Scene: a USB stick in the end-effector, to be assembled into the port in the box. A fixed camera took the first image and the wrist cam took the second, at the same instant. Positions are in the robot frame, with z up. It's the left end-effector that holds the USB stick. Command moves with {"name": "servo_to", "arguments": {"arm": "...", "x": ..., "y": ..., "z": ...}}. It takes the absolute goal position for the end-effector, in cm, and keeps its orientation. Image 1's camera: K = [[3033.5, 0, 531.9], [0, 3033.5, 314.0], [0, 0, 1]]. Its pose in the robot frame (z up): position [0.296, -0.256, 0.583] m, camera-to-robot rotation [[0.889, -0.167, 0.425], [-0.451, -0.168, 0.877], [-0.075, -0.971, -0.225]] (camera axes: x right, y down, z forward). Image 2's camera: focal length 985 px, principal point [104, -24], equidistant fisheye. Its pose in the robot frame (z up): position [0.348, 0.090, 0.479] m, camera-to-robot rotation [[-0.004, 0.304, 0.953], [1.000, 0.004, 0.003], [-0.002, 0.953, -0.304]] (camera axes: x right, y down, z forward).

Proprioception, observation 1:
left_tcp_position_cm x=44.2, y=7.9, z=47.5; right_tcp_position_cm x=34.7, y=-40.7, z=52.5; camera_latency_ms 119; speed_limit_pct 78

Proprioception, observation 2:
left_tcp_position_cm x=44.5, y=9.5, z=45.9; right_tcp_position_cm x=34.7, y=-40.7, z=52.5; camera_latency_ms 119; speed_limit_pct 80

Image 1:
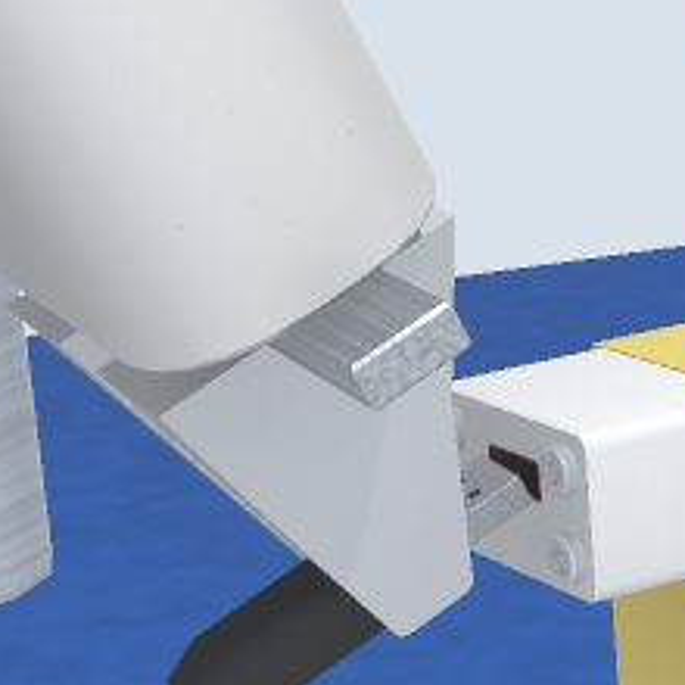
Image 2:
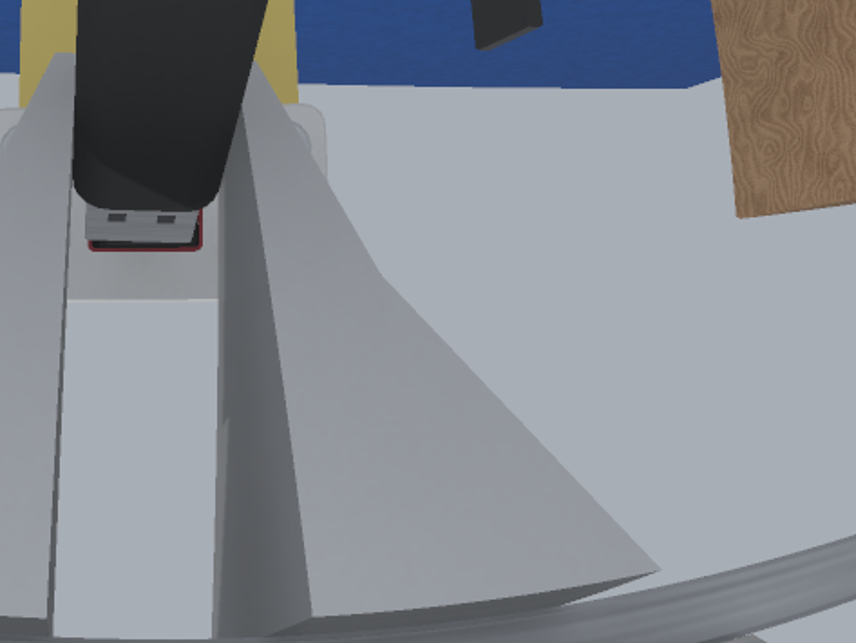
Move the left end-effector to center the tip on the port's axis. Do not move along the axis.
{"name": "servo_to", "arguments": {"arm": "left", "x": 44.5, "y": 9.6, "z": 45.9}}
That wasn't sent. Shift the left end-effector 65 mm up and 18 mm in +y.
{"name": "servo_to", "arguments": {"arm": "left", "x": 44.5, "y": 11.3, "z": 52.4}}
